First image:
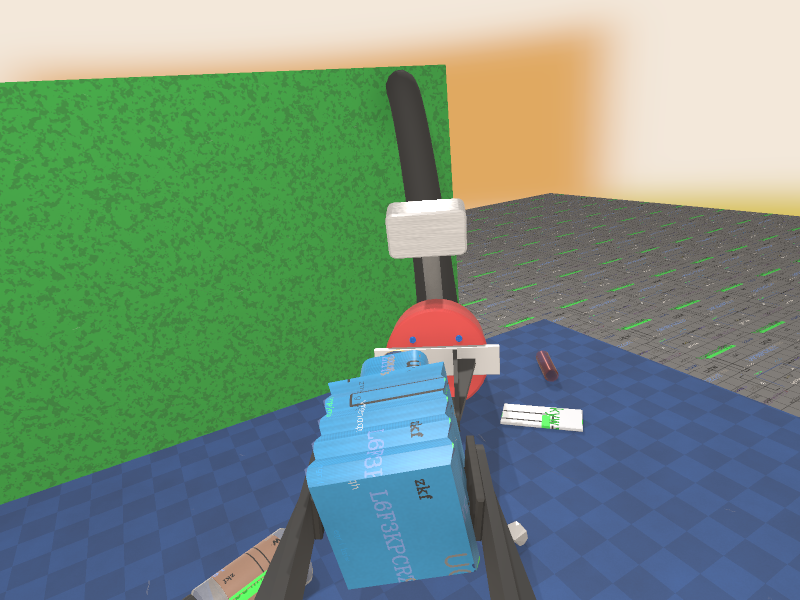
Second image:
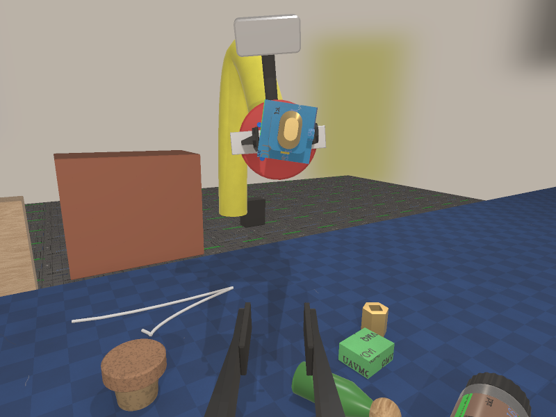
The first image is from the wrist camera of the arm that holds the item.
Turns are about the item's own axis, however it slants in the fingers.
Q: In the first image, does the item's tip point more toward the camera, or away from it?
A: Away
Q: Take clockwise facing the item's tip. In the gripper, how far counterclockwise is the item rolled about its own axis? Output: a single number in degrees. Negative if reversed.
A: -12
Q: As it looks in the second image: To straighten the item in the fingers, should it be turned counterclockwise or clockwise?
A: Counterclockwise
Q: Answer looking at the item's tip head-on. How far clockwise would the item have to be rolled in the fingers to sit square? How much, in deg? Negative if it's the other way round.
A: -12
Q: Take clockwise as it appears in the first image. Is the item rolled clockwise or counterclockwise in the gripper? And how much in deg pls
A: Counterclockwise, 12°
